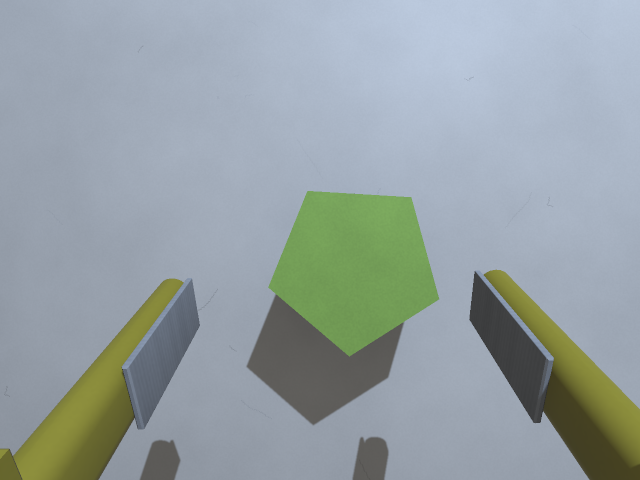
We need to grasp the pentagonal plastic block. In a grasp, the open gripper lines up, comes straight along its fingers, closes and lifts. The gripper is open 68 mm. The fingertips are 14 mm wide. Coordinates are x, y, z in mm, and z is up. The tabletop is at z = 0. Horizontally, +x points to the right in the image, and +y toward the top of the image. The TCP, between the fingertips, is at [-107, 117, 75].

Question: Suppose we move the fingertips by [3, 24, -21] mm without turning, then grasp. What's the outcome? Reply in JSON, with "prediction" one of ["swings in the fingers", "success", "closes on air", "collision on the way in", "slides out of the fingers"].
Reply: {"prediction": "closes on air"}

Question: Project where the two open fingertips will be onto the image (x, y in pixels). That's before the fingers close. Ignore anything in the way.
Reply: [233, 218] and [456, 211]

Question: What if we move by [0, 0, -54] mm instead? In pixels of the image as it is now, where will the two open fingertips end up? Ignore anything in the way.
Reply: [244, 290] and [421, 285]

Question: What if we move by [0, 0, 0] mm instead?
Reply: [195, 302] and [470, 295]

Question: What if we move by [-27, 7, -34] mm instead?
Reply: [151, 273] and [353, 268]
